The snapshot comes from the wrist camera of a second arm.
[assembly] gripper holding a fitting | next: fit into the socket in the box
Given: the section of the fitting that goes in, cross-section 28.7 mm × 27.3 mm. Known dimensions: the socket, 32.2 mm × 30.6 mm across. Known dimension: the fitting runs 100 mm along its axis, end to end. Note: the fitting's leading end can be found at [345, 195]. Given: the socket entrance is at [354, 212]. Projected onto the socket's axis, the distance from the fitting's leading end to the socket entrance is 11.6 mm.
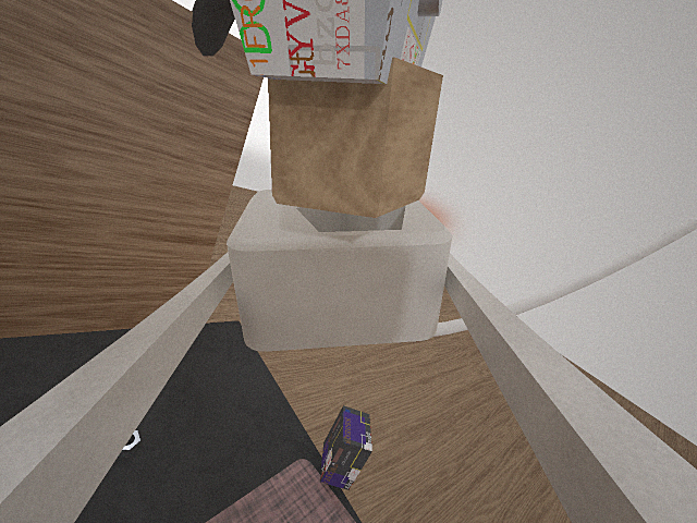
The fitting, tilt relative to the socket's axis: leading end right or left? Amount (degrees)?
3° left
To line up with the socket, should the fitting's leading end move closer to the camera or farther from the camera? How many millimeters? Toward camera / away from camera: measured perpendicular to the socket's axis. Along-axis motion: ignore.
24.7 mm farther
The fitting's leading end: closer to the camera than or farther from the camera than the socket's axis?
Closer
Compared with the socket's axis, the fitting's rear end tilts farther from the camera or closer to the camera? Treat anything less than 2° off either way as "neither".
Farther
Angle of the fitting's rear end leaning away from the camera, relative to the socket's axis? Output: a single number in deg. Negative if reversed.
3
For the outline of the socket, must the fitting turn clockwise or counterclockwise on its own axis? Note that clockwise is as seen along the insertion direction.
Counterclockwise
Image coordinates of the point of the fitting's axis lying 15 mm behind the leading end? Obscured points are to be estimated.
[350, 109]
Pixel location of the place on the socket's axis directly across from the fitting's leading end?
[354, 169]
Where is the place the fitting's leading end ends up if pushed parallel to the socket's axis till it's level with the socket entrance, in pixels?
[345, 250]
